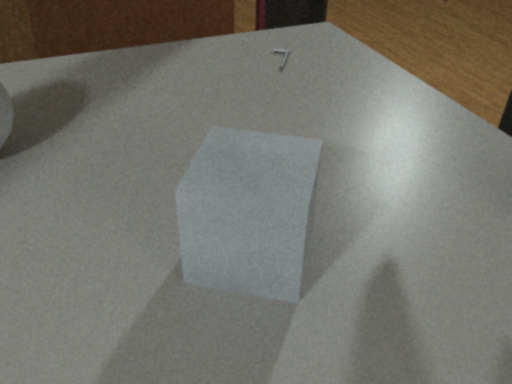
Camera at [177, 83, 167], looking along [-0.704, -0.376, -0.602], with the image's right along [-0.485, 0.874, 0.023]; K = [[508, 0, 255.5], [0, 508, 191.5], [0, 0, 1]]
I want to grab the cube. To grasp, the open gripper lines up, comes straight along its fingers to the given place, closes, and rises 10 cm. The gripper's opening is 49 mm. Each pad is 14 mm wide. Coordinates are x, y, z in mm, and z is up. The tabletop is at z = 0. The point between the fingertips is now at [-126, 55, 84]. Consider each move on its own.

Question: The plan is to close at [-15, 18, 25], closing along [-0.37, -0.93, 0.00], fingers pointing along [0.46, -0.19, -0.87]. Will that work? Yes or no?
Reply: No

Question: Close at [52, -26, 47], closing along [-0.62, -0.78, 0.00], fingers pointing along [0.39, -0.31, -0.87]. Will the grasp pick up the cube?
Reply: No.
